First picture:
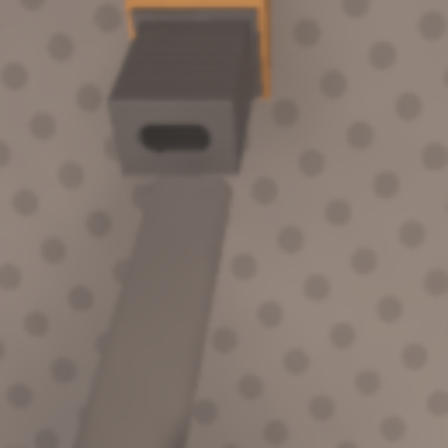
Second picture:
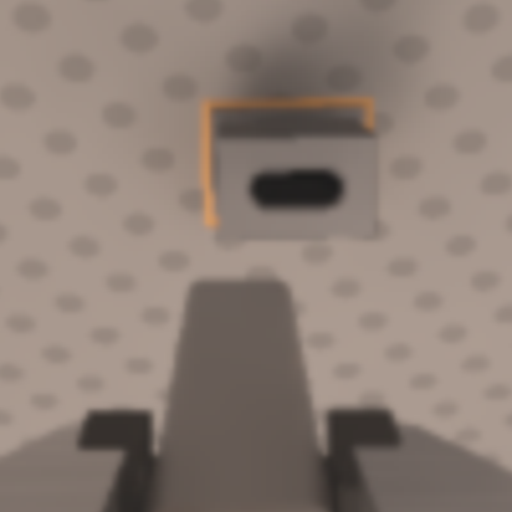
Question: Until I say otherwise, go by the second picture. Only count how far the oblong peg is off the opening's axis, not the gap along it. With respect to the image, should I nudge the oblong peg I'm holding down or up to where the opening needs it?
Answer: up
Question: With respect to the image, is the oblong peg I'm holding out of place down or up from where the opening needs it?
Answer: down
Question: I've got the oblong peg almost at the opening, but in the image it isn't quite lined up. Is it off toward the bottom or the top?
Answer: bottom
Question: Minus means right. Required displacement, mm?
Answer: -9.6 mm
